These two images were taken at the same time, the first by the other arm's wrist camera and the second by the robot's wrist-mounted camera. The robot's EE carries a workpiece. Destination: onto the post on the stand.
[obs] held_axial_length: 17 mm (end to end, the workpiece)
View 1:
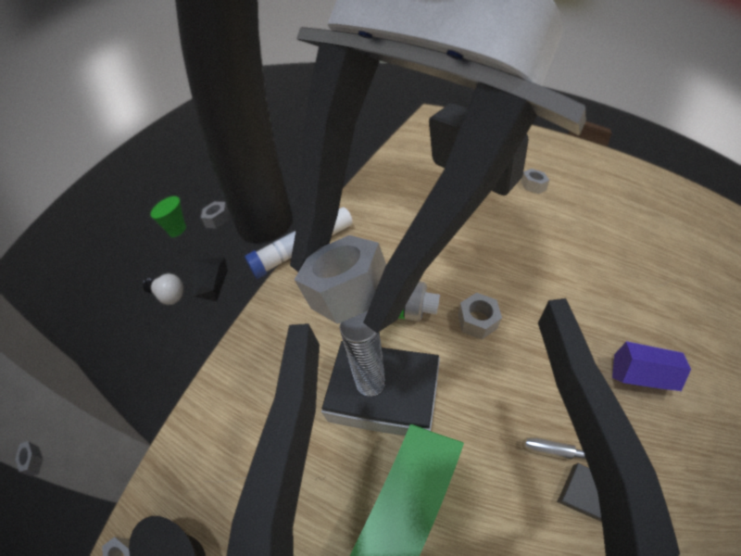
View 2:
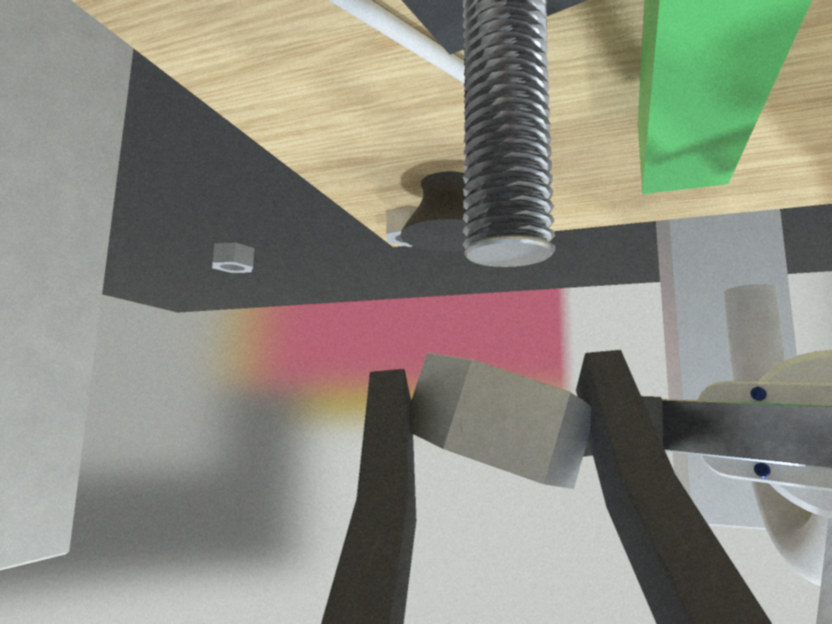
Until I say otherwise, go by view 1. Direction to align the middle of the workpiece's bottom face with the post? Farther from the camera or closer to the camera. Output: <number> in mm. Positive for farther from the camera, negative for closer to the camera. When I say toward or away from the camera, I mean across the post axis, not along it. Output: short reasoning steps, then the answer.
View 1: leading end at (350,292), post at (358,324)
View 2: leading end at (510,379), post at (508,255)
Let g be the gap along the axis, d the offset away from view 1's camera, and s the offset to the right in view 1
s ≈ -0.8 mm
In view 1 it looks 14.2 mm out along the axis: 0.55 g + 0.84 d = 14.2
In view 2 it looks 26.0 mm out along the axis: 0.96 g - 0.2 d - 0.21 s = 26.0
Solving: g = 26.8 mm, d = -0.6 mm
Final answer: 0.6
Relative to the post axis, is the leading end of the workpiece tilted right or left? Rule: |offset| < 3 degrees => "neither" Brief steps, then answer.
Leading end at (350,292)
10 mm back along its center line: (342,274)
If it were straight, that would be at (347,276)
The difference has a component of 4.8 px left
At about 2.46 px/mm, that's 4.8 / 2.46 = 2.0 mm
Its back end leans asin(2.0 / 10) = 12° that way, so its leading end points right
Final answer: right
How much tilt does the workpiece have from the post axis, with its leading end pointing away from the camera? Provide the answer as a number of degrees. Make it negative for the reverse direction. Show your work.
If it were straight, the workpiece would be seen about 39° from end-on
It's seen about 54° from end-on
Its back end leans 54 - 39 = 15° farther from the camera, so its leading end points closer to the camera
Final answer: -15
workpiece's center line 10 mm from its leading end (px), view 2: (496,425)
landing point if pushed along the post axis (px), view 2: (508,256)
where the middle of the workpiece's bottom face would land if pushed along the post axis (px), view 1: (357,326)
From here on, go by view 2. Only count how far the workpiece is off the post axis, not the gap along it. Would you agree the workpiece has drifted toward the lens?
No
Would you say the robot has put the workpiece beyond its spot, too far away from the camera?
Yes
